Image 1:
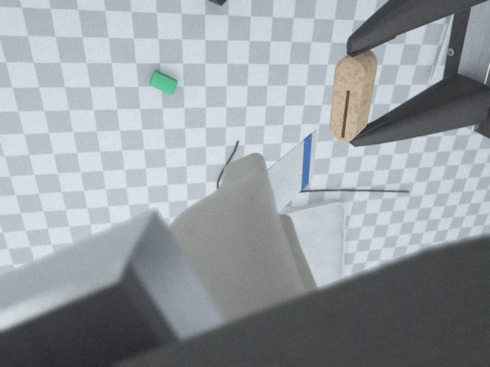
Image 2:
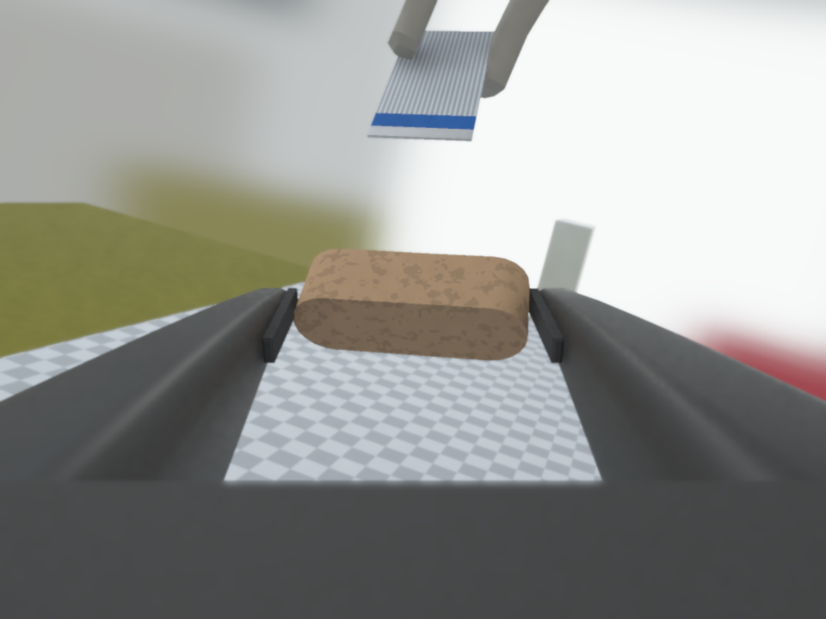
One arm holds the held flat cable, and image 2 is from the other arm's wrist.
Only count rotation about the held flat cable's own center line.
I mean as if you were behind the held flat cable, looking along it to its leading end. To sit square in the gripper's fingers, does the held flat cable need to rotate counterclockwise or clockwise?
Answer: Counterclockwise

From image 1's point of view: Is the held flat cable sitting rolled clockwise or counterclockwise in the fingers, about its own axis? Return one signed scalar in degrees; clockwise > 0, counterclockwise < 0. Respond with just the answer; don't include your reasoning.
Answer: 28

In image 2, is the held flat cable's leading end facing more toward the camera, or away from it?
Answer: Toward

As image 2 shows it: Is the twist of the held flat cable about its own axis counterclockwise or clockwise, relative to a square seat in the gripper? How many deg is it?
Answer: Counterclockwise, 28 degrees
